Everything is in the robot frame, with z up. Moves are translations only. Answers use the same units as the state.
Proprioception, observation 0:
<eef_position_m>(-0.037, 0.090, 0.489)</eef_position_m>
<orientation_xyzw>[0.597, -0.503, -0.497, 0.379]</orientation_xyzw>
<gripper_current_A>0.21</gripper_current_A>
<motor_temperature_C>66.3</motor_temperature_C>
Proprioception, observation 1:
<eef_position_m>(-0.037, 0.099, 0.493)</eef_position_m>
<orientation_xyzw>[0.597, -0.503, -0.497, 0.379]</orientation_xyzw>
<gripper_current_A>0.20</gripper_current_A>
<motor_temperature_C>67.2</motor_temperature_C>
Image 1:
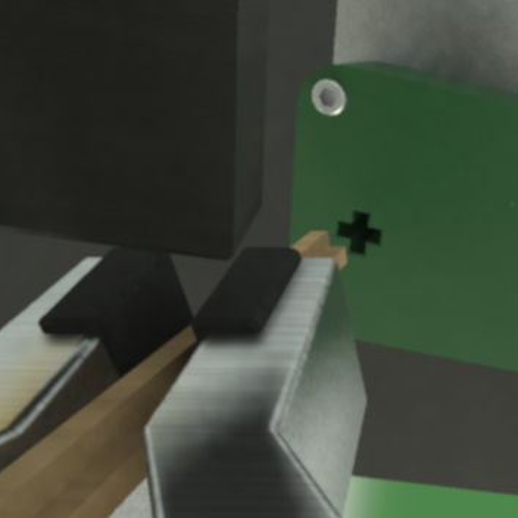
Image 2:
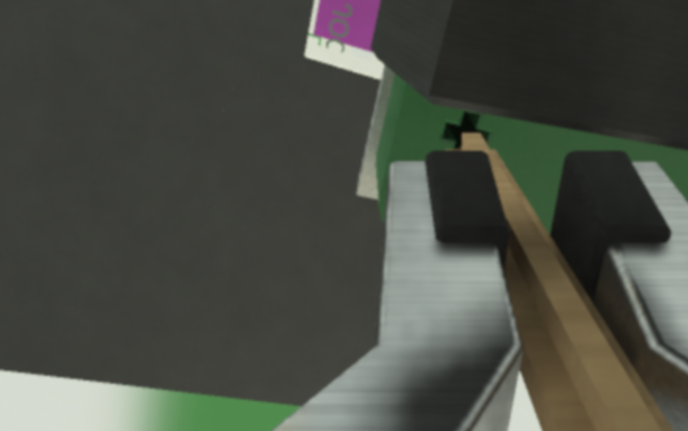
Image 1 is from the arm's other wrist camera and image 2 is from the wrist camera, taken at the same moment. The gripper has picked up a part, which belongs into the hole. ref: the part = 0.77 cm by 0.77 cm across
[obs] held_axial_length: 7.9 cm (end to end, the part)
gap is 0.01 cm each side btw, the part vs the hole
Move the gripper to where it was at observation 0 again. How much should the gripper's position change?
(0.000, -0.009, -0.004)
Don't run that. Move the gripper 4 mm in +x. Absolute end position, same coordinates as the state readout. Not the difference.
(-0.033, 0.099, 0.493)
